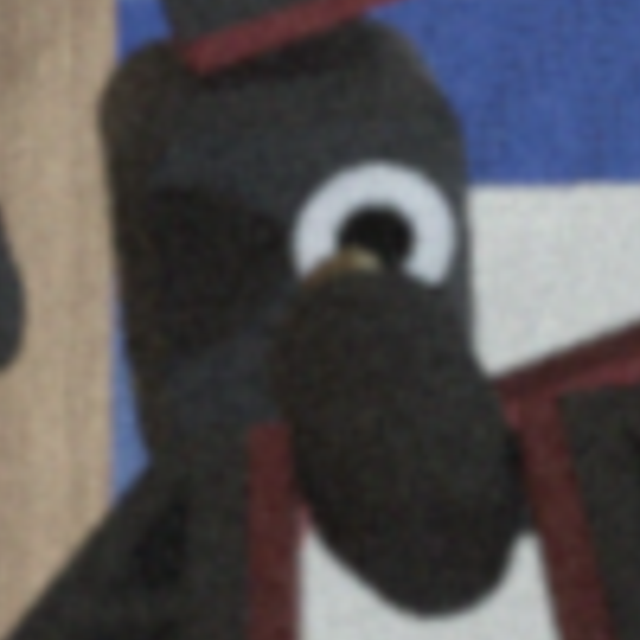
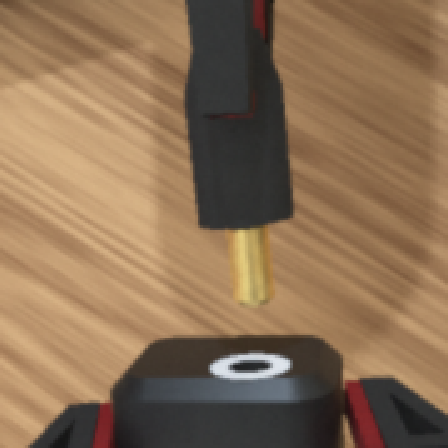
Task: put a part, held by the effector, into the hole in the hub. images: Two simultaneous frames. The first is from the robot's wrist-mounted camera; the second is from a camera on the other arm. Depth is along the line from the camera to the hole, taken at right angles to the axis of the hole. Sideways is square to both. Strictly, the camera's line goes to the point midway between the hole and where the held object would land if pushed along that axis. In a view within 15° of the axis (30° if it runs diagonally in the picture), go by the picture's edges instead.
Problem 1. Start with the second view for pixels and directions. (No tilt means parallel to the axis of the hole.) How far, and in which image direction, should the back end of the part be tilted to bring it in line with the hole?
3° to the right
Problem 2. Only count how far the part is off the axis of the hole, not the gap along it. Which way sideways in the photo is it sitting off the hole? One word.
right
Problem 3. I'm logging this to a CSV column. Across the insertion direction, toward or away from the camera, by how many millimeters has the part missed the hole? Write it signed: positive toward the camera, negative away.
-3
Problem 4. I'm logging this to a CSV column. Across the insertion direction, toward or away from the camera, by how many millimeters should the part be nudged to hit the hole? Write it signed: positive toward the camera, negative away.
3
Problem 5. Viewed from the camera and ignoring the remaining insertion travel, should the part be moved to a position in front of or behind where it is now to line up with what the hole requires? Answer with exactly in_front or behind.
in_front
